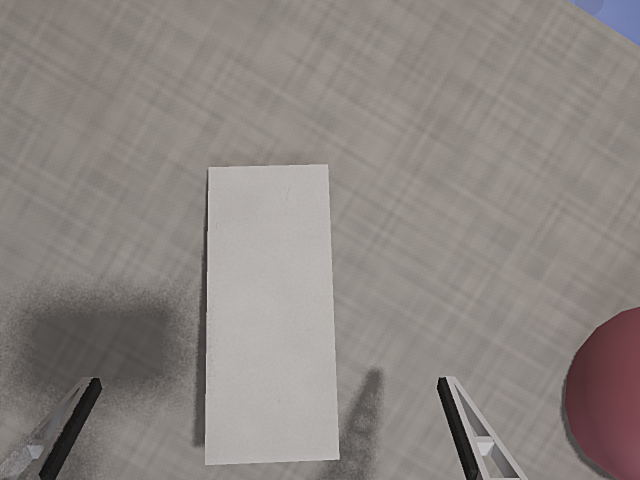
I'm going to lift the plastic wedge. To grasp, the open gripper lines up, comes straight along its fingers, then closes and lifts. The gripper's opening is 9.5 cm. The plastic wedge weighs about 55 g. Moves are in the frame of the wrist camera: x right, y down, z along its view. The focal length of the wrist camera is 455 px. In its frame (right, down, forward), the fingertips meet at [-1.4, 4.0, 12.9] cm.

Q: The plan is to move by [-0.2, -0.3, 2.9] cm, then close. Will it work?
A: Yes

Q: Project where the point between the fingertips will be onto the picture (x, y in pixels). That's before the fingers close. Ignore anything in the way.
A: [273, 348]
